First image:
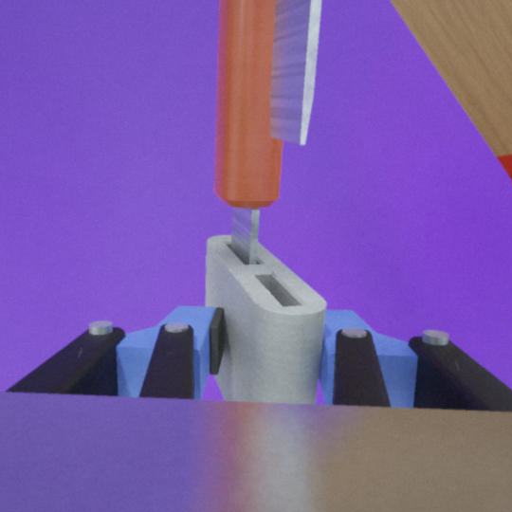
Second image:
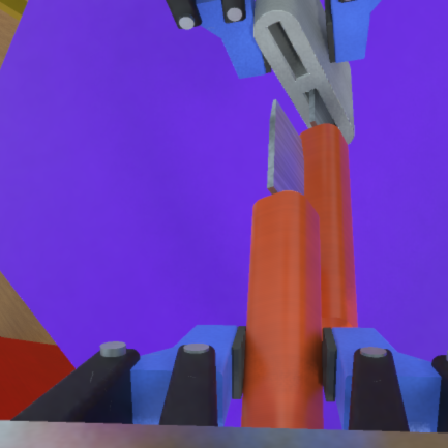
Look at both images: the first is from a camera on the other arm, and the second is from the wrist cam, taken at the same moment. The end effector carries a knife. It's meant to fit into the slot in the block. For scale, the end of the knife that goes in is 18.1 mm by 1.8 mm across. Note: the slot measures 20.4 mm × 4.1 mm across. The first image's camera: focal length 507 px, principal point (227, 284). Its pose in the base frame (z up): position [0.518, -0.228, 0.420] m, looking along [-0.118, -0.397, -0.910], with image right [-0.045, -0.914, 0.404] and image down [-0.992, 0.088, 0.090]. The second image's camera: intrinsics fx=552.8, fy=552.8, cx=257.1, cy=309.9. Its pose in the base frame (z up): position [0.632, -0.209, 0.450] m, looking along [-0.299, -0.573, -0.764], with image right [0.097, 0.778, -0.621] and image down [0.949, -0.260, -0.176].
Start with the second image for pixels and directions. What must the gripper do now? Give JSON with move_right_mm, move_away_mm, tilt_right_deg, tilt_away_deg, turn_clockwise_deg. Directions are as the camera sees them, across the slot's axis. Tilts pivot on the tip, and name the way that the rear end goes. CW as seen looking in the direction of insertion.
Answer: {"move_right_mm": -0.3, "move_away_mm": 0.0, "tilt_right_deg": 0, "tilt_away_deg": 1, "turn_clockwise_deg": 0}
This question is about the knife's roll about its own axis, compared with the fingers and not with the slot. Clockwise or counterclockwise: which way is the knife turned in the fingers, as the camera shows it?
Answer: counterclockwise
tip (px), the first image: (286, 140)
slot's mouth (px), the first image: (277, 287)
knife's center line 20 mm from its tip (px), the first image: (294, 24)
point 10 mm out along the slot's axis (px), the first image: (280, 241)
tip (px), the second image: (287, 120)
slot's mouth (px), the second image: (288, 52)
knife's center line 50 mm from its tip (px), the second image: (285, 266)
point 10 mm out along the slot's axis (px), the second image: (287, 73)
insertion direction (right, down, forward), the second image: [0.04, -0.88, 0.48]
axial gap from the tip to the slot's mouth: 30.0 mm
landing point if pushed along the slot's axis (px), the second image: (289, 52)
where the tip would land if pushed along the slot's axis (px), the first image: (275, 287)
